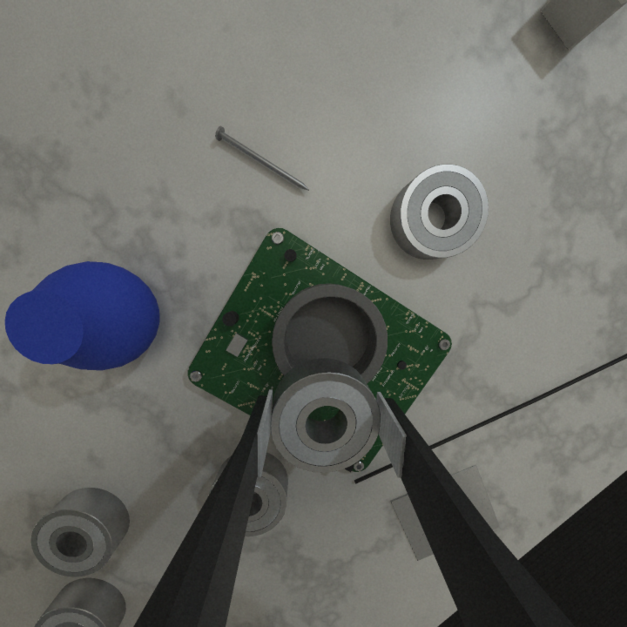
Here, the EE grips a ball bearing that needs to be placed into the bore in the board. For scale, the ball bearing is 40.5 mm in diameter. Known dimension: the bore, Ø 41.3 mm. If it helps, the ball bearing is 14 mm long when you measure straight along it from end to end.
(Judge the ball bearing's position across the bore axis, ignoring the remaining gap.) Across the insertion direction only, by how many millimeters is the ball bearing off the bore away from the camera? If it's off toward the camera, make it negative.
+21.5 mm
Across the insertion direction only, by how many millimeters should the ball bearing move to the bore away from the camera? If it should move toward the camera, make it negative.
-21.5 mm
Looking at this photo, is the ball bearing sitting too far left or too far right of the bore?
It's sitting too far left.
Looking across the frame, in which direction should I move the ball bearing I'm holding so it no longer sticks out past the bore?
To the right.
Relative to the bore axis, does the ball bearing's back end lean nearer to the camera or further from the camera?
Further
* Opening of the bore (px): (330, 343)
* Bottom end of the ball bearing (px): (322, 404)
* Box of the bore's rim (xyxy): [284, 297, 376, 386]
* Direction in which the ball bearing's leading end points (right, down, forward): [-0.08, -0.19, 0.98]
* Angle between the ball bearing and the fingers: 3 degrees
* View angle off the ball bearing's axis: 31 degrees
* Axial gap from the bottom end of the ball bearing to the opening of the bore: 11.2 mm
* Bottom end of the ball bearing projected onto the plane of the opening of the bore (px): (320, 392)
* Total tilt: 4 degrees
